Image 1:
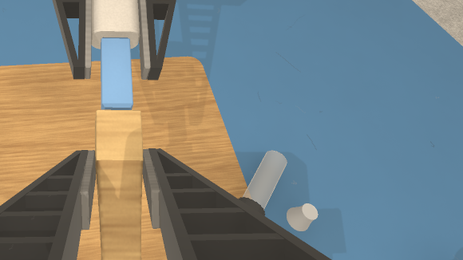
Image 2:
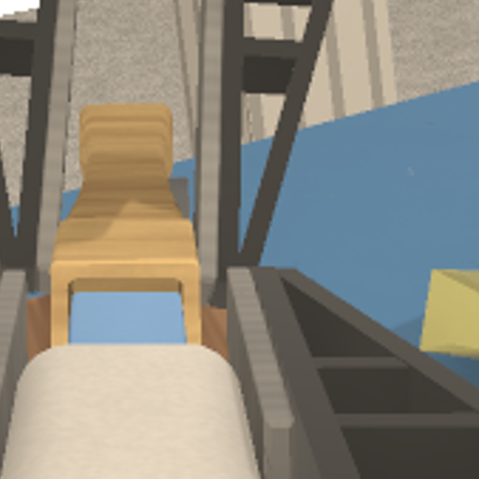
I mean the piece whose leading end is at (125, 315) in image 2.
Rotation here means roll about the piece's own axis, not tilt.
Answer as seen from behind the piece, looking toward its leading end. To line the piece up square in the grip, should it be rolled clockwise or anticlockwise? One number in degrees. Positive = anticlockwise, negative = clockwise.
5

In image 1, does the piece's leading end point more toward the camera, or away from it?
away
